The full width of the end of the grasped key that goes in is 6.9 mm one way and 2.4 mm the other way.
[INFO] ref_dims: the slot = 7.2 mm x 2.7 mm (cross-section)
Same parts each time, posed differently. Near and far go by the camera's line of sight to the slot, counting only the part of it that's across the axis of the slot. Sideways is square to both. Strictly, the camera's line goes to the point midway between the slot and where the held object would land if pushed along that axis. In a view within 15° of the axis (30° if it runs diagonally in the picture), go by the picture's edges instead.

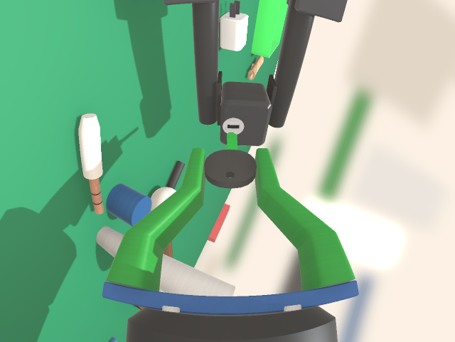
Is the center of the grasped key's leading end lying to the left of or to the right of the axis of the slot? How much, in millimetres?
Left, 1.6 mm

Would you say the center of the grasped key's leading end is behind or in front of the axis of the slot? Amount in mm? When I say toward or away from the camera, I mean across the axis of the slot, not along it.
In front, 0.1 mm

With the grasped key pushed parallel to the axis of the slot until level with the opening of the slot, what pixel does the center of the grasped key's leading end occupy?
(230, 126)

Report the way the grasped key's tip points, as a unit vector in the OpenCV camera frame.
[0.02, -0.65, 0.76]

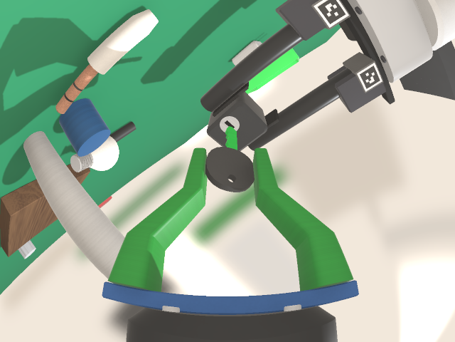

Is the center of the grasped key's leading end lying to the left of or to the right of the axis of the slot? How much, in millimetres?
Right, 0.3 mm

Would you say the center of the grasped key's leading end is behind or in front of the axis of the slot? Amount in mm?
In front, 7.3 mm

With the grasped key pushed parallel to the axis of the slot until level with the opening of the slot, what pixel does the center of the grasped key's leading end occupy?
(230, 115)

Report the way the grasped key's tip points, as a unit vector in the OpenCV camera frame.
[0.00, -0.76, 0.65]

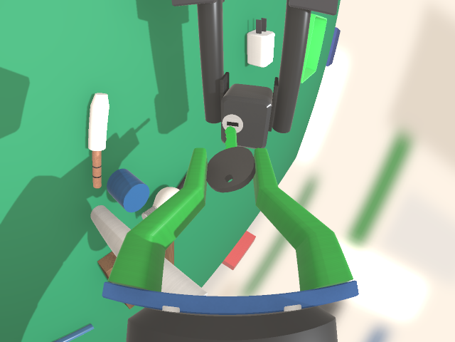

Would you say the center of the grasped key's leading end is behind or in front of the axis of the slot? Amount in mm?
In front, 1.6 mm

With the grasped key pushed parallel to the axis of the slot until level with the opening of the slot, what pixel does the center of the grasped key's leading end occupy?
(232, 121)

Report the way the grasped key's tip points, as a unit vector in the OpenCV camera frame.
[0.00, -0.76, 0.65]

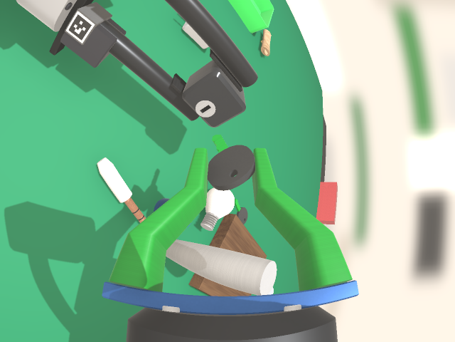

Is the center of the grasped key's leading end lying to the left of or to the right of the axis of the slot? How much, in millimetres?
Right, 7.8 mm

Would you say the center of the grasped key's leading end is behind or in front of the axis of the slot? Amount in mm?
Behind, 5.2 mm

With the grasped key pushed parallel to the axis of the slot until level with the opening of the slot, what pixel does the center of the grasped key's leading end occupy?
(216, 116)

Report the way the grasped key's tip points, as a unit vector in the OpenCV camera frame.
[-0.28, -0.58, 0.76]

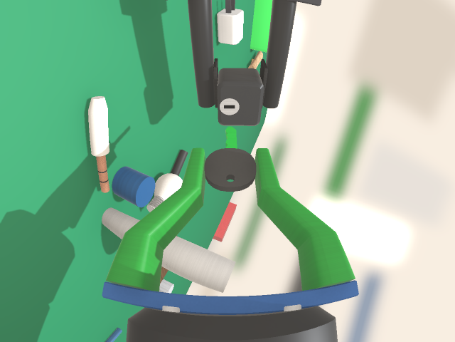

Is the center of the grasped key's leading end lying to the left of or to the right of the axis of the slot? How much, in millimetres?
0.0 mm

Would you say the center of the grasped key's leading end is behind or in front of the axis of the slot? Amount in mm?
0.0 mm

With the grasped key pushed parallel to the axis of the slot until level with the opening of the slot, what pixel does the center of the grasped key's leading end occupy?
(229, 106)

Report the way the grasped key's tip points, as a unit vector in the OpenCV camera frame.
[0.00, -0.76, 0.65]

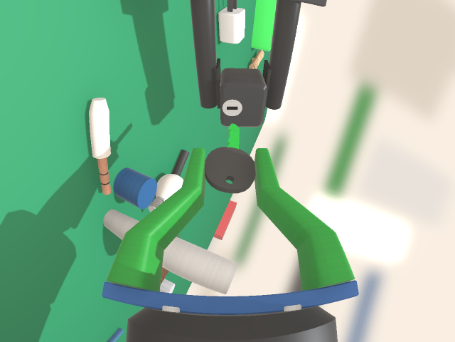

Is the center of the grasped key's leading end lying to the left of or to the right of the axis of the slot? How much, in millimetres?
Right, 0.1 mm

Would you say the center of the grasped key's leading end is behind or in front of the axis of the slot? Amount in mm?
In front, 2.1 mm

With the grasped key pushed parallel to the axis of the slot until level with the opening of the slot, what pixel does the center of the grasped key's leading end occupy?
(232, 105)

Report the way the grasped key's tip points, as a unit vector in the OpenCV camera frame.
[0.06, -0.81, 0.58]

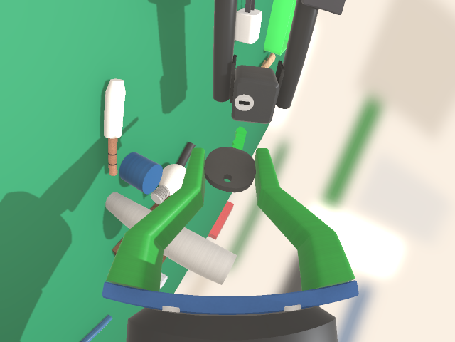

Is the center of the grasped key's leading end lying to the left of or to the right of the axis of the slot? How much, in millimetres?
Left, 1.7 mm

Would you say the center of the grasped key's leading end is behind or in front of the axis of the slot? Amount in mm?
Behind, 0.3 mm

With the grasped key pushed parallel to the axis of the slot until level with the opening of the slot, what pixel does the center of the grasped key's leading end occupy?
(241, 103)

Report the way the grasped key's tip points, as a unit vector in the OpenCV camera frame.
[0.21, -0.75, 0.62]

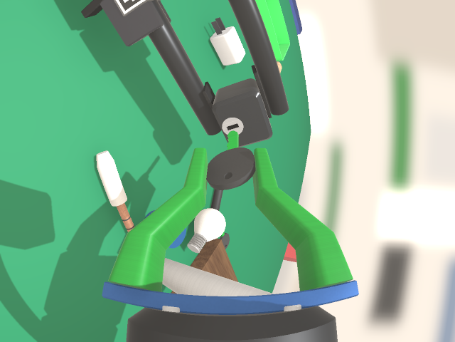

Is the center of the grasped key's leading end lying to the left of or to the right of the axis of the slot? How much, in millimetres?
0.0 mm

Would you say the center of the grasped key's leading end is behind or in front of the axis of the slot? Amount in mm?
In front, 0.1 mm

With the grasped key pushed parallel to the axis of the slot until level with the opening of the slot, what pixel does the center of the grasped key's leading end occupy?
(232, 126)

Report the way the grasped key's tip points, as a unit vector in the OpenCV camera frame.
[0.05, -0.68, 0.73]
